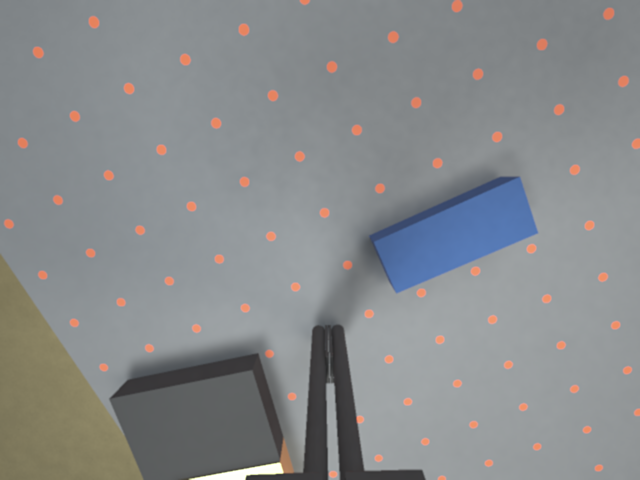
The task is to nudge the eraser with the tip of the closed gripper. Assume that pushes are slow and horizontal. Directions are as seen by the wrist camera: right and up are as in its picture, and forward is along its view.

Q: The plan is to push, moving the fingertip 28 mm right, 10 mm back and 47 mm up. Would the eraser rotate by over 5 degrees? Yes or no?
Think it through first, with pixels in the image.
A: The push goes from (328, 336) to (401, 221).
In the image, it goes mostly up.
The center of mass is at (448, 234).
The push's line passes left of the center of mass.
Pushing up, left of the center of mass, turns it clockwise.
Answer: Yes
